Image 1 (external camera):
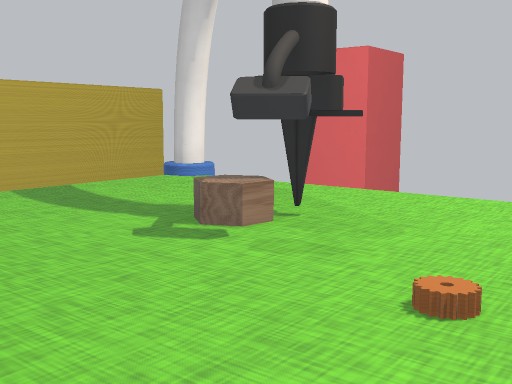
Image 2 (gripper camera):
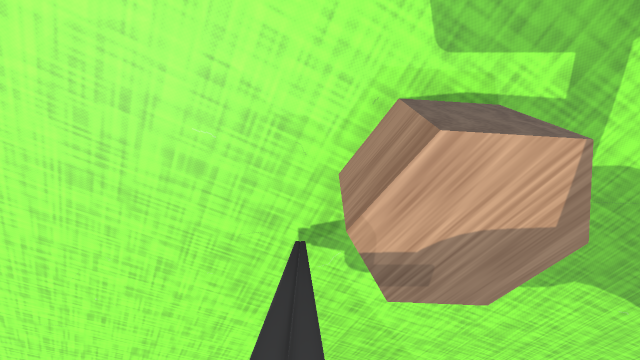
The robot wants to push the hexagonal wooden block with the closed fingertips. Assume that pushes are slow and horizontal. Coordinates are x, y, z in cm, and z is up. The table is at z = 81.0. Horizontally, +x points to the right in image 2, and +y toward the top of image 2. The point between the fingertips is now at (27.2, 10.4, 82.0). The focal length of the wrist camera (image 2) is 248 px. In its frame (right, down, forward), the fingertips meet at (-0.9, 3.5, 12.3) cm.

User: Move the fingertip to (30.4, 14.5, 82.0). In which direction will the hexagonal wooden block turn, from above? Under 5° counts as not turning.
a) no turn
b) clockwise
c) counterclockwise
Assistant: b

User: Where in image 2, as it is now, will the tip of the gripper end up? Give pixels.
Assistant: (374, 177)
